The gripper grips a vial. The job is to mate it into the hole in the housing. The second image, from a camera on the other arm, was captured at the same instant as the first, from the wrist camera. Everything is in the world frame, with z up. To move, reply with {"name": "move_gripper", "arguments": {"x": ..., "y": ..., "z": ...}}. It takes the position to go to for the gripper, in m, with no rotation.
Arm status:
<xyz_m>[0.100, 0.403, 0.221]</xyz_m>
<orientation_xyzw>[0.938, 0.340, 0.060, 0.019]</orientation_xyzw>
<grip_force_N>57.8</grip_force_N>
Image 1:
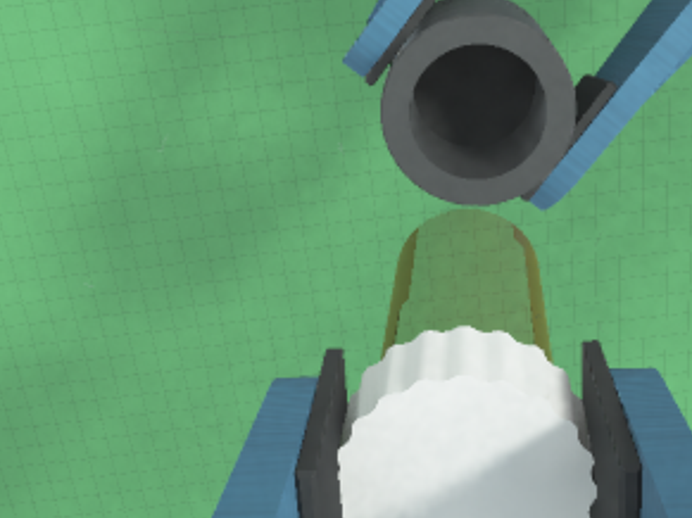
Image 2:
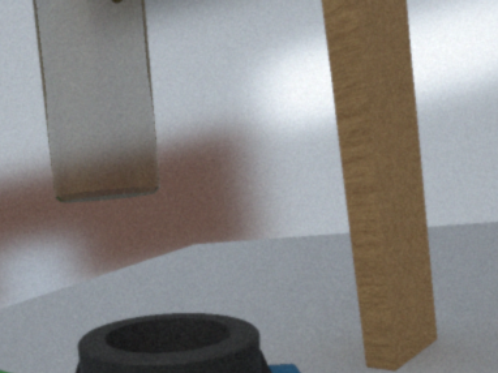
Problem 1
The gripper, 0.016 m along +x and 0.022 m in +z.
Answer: {"name": "move_gripper", "arguments": {"x": 0.116, "y": 0.403, "z": 0.243}}
